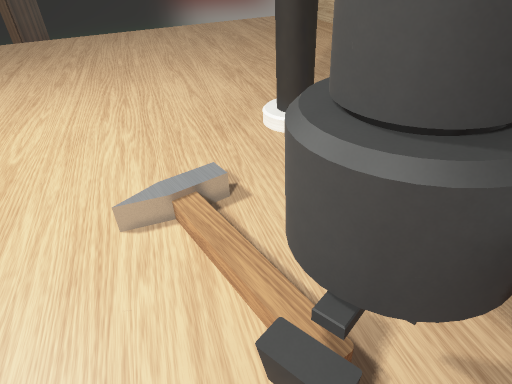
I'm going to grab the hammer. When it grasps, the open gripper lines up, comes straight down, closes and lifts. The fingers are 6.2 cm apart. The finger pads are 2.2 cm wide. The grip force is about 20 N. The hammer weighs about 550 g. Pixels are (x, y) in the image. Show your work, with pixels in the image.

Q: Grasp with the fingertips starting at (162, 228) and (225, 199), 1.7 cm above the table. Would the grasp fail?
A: Way in: clear.
The fingers overlap it by 0.3 cm from their tips.
Width at the pads: 2.6 cm
Once gripped, the pads press on it head-on.
Weight: about 550 g
Center of mass: (188, 200), 2.8 cm horizontally from the middle of where it's gripped
The pads can hold that.
Answer: No
